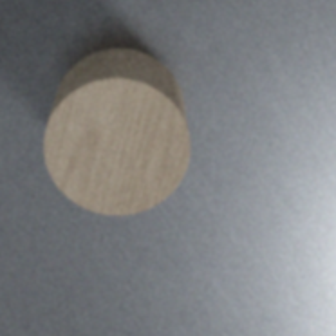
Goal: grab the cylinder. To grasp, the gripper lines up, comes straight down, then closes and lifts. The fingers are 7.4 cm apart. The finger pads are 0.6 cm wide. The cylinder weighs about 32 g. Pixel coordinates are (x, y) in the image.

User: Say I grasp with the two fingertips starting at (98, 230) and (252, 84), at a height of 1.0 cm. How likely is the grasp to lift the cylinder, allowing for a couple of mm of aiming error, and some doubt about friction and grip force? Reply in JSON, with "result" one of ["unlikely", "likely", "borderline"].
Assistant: {"result": "borderline"}
